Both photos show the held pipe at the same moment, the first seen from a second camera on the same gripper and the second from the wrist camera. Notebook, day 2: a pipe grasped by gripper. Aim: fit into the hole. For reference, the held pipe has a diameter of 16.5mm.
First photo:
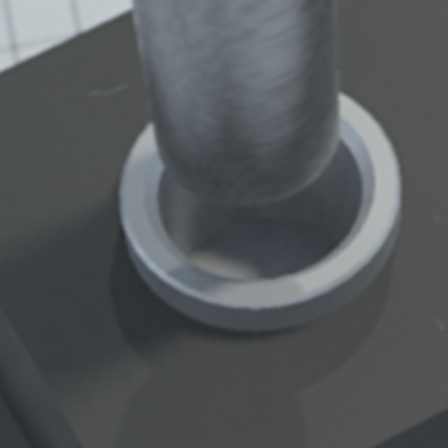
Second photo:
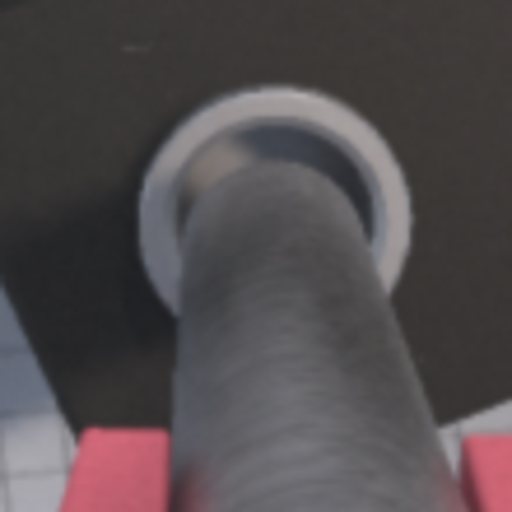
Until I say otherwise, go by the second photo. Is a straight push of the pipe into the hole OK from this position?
Yes. It's lined up and straight, so push it straight in.
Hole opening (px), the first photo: (259, 185)
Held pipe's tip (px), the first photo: (247, 129)
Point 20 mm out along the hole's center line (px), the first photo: (245, 43)
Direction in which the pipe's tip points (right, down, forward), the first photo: [0.09, 0.40, 0.91]
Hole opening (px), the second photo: (275, 226)
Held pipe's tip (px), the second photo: (273, 250)
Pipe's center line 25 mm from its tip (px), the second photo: (285, 333)
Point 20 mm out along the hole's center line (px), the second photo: (285, 283)
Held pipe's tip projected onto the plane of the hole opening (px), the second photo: (269, 227)
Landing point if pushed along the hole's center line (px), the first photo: (252, 186)

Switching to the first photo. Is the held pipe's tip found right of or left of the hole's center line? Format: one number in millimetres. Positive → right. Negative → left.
-1
